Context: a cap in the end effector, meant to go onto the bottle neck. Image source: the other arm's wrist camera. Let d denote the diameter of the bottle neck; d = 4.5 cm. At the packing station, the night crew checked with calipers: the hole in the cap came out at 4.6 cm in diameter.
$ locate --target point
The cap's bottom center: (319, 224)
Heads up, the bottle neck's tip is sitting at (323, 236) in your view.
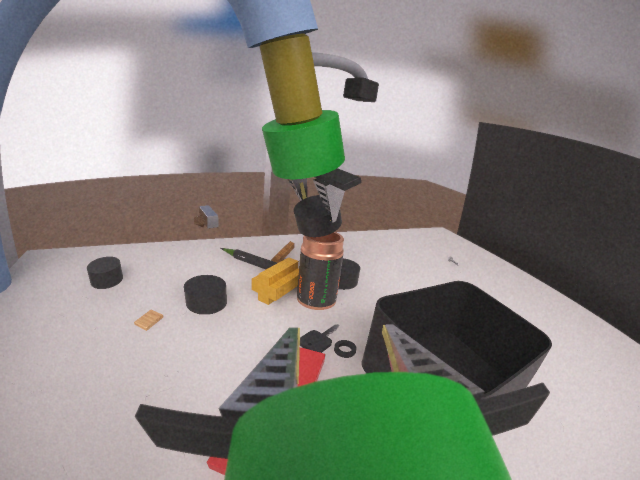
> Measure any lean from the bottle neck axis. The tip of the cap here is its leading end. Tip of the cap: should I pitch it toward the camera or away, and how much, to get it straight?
Toward, 16°
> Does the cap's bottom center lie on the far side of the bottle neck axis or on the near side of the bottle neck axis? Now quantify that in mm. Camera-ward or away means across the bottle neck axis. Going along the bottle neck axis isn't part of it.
Hard to tell from this view: probably between 1.0 mm to the near side and 13.0 mm to the far side. A closer look or another angle would help.
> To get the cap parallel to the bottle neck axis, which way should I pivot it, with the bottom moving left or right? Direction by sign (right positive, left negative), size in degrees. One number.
-14
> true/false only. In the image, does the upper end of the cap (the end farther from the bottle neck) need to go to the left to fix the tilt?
false
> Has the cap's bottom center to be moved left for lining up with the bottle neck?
No
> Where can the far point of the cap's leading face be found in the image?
(319, 212)
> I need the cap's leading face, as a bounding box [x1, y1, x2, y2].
[298, 212, 341, 237]
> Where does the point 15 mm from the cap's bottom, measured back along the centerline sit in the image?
(317, 212)
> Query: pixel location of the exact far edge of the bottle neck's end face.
(324, 229)
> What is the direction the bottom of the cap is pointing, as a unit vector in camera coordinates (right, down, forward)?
[0.16, 0.80, 0.58]
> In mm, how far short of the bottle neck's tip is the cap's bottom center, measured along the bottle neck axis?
12.5 mm
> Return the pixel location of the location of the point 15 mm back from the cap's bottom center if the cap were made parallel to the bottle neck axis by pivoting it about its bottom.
(321, 210)
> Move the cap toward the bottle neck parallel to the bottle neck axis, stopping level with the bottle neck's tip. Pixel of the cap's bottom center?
(318, 234)
